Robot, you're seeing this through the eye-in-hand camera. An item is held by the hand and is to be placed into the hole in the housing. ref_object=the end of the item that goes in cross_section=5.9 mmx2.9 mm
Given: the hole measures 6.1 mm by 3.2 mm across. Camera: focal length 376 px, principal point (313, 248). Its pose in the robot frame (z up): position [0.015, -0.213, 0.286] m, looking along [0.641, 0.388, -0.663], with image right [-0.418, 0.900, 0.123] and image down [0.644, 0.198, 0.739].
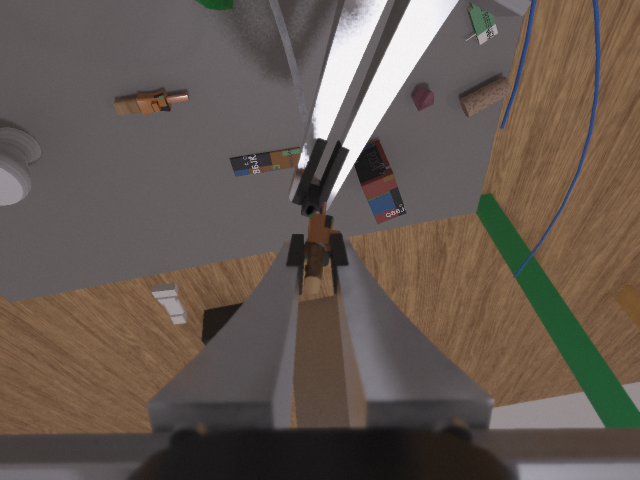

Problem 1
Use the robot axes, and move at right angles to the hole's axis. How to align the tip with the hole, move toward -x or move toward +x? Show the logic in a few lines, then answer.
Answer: Move to the right ≈ -6.8 mm, along [-0.41, 0.90, 0.14]
Move away from the viewer ≈ 3.2 mm, along [0.91, 0.40, 0.06]
x: -6.8 × -0.41 + 3.2 × 0.91 = 5.7 mm
Final answer: +x

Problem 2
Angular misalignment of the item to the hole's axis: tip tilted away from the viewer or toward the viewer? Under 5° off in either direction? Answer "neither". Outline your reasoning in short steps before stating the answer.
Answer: If it were straight, the item would be seen about 38° from end-on
It's seen about 37° from end-on
Its rear end leans 38 - 37 = 1° toward the viewer, so its tip points away from the viewer
Final answer: neither

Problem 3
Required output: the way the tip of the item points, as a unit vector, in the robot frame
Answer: [-0.01, 0.24, -0.97]

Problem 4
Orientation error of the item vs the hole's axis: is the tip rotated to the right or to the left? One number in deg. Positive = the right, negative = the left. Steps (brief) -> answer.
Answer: Tip at (323, 206)
50 mm back along its center line: (313, 279)
If it were straight, that would be at (323, 282)
The difference has a component of 10.6 px to the left
At about 2.47 px/mm, that's 10.6 / 2.47 = 4.3 mm
Its rear end leans asin(4.3 / 50) = 5° that way, so its tip points to the right
Final answer: +5

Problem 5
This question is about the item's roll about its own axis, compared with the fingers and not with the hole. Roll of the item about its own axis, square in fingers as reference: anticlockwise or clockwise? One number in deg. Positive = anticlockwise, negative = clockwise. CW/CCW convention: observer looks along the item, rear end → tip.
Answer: -7

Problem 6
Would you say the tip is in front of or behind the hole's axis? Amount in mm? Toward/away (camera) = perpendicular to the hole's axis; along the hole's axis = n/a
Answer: 3.2 mm in front

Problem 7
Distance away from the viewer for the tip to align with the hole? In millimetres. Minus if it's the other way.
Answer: +3.2

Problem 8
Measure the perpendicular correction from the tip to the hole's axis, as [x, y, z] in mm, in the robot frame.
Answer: [5.7, -4.8, -0.8]

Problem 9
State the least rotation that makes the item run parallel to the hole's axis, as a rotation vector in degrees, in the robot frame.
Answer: [-5, -1, 0]

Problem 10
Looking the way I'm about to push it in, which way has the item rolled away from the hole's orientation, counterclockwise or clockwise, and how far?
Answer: Counterclockwise, 17°.

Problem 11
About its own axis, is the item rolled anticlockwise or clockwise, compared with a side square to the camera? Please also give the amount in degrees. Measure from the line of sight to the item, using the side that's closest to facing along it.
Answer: 0°
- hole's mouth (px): (310, 210)
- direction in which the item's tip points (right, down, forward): [0.10, -0.68, 0.73]

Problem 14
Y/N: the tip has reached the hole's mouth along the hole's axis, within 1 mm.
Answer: yes
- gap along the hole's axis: 0.3 mm
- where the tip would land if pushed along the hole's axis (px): (323, 205)
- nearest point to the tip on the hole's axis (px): (310, 210)
